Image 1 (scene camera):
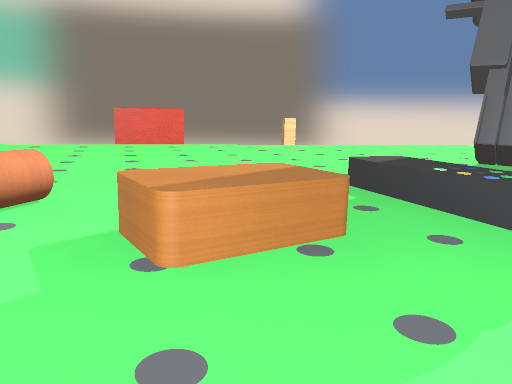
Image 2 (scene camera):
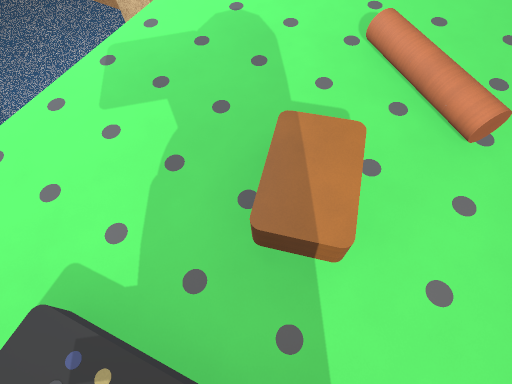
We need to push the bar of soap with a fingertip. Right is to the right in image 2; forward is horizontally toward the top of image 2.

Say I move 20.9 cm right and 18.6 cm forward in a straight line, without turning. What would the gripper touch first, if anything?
Nothing
